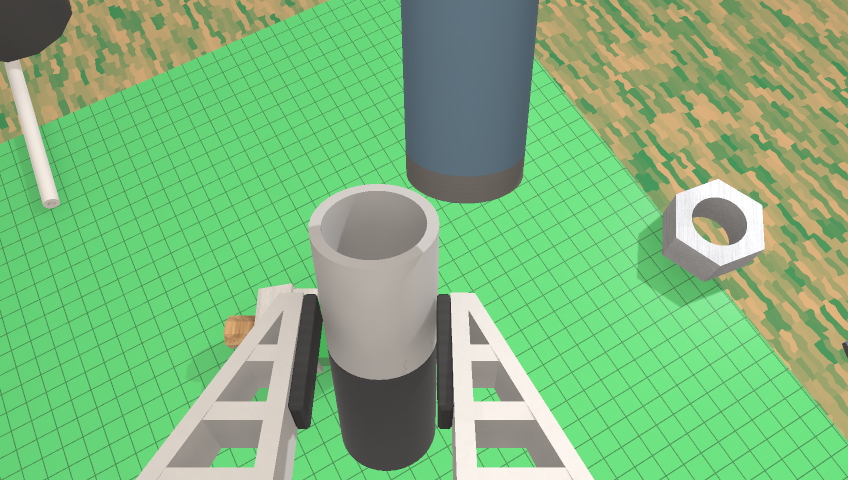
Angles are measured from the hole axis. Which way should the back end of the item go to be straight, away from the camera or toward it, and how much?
Toward the camera, 6 degrees.

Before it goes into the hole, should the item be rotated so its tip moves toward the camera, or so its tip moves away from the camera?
It should be rotated so its tip moves away from the camera.

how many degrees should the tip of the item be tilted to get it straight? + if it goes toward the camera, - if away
-6°

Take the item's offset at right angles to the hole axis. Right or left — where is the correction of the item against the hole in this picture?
Left

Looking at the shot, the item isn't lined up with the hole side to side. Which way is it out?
Right

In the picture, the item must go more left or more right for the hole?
More left

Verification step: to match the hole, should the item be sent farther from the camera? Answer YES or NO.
YES

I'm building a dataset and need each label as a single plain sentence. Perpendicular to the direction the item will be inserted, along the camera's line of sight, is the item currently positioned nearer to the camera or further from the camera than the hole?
It is positioned nearer to the camera.

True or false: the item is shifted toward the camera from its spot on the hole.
True
